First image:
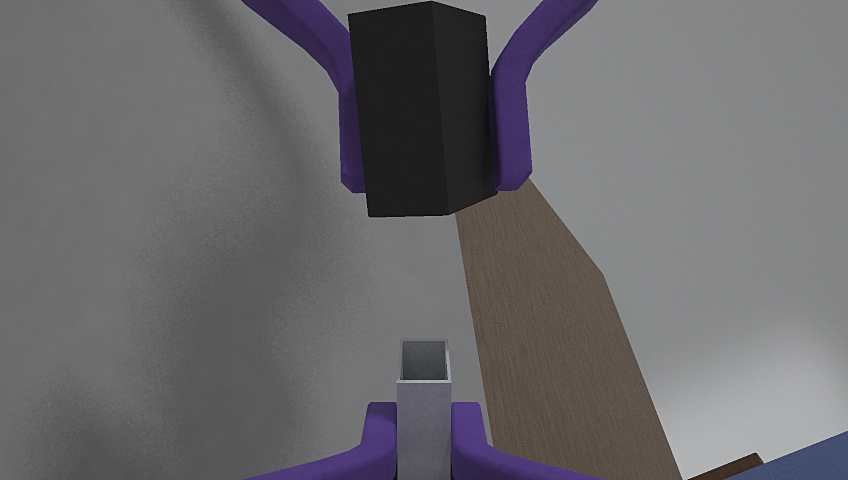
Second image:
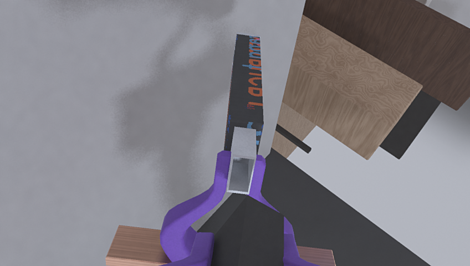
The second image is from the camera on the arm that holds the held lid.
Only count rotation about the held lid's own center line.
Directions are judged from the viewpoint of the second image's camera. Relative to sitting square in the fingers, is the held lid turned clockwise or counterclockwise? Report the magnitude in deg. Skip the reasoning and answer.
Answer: clockwise, 32°

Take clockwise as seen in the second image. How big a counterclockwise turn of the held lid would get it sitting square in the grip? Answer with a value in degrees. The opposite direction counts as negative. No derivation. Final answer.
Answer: 32

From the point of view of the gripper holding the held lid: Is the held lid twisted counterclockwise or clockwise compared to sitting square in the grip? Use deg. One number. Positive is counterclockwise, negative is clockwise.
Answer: -32

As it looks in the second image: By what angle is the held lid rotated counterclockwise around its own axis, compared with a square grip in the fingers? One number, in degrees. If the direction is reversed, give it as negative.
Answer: -32
